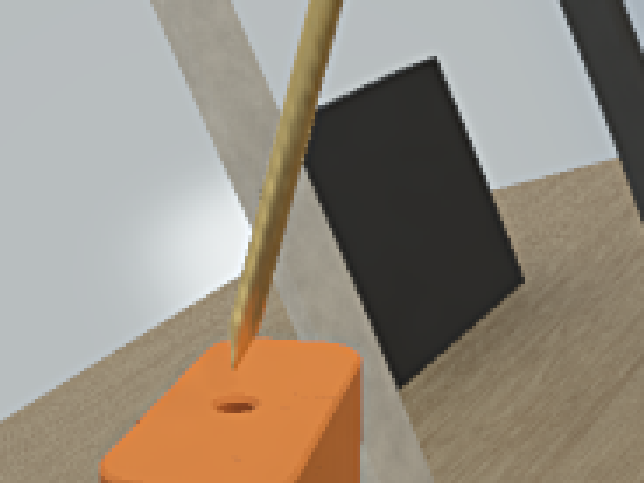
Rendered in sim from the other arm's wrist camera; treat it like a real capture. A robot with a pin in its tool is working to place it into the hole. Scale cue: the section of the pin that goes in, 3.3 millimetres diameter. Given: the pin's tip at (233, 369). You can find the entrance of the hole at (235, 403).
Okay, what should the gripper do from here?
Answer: Tilt the pin's rear end 16° to the left, pivoting on its tip. Then push it straight in.
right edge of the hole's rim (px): (254, 402)
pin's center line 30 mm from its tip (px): (304, 90)
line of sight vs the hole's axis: 68°
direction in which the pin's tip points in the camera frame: [-0.23, 0.93, 0.29]
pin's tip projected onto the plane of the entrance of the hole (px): (234, 402)
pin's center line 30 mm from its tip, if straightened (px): (222, 82)
